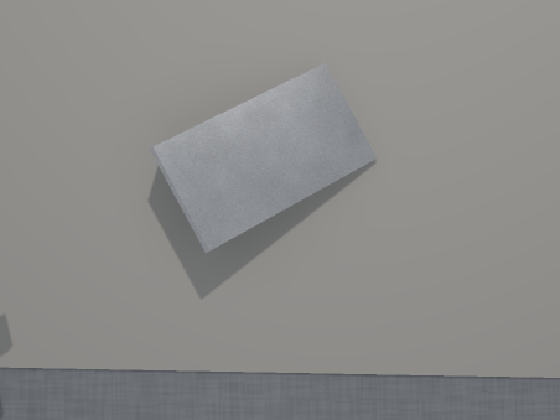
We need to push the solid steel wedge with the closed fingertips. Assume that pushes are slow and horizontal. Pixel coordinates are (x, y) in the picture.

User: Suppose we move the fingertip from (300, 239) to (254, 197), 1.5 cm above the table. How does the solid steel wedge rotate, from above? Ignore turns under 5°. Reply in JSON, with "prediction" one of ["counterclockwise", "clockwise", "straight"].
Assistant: {"prediction": "clockwise"}
